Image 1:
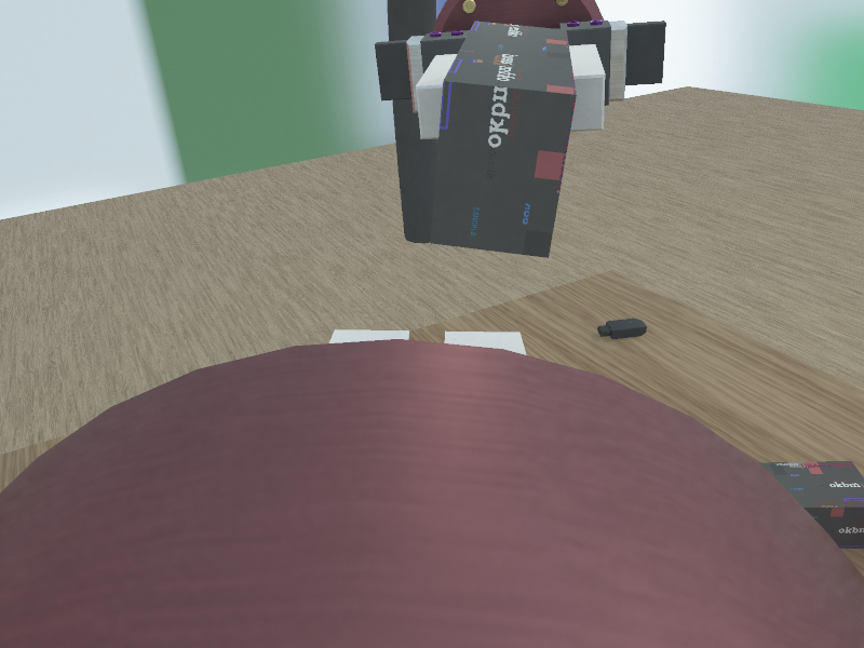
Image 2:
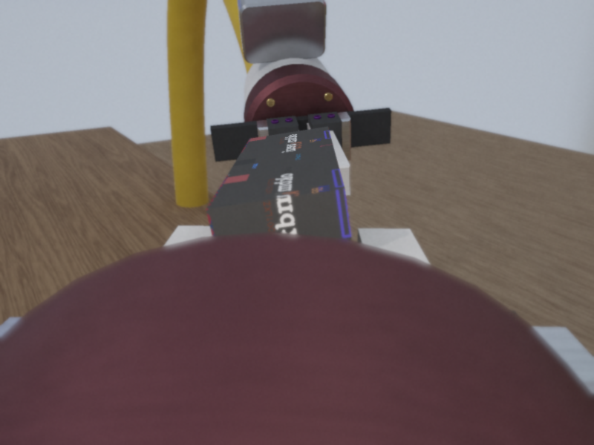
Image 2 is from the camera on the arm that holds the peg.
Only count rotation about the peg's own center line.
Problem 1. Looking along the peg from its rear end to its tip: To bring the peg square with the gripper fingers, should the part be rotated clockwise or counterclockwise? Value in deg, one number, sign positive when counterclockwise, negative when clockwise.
-9
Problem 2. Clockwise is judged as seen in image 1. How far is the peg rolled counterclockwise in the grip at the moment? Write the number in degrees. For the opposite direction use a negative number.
-9
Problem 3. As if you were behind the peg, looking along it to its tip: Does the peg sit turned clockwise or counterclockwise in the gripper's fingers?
counterclockwise
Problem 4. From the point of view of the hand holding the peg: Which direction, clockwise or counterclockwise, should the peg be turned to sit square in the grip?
clockwise
